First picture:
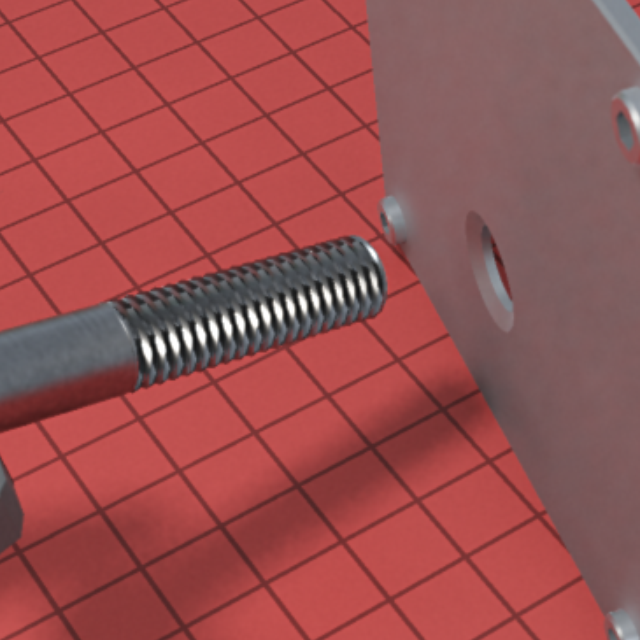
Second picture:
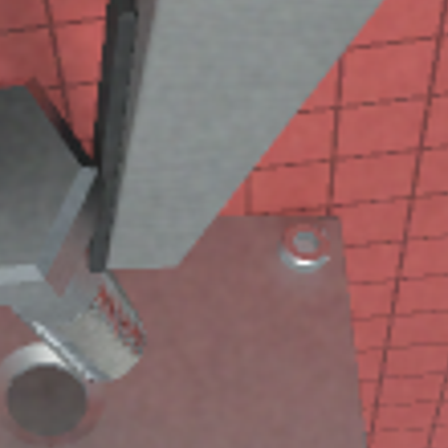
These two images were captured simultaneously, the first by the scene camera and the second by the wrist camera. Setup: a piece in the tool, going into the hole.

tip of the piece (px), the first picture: (362, 276)
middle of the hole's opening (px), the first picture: (489, 271)
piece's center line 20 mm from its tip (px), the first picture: (211, 320)
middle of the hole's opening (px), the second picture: (47, 394)
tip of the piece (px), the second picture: (103, 340)
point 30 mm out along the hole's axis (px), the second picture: (70, 264)
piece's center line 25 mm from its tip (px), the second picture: (64, 291)
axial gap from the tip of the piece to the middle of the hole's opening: 13 mm
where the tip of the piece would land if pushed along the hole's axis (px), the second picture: (91, 392)
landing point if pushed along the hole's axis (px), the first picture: (471, 243)
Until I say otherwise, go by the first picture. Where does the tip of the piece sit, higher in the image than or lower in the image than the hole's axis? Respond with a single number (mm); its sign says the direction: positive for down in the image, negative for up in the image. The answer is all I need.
-4
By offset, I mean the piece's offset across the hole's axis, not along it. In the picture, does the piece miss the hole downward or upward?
It misses upward in the picture.
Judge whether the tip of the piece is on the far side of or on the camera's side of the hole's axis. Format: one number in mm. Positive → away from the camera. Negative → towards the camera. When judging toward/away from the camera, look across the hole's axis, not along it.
4
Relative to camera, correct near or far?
Near
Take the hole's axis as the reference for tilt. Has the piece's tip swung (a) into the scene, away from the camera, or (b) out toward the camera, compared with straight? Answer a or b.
a
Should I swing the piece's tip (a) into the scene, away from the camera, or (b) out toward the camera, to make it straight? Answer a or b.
b
